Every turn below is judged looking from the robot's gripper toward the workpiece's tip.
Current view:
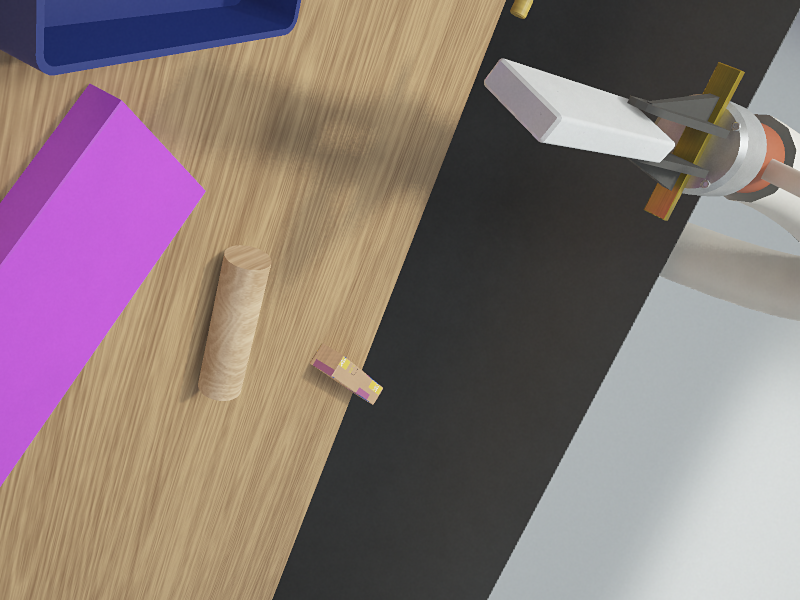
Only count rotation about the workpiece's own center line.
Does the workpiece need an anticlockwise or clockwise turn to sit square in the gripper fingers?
clockwise
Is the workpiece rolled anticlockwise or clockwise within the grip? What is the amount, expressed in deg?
anticlockwise, 17°
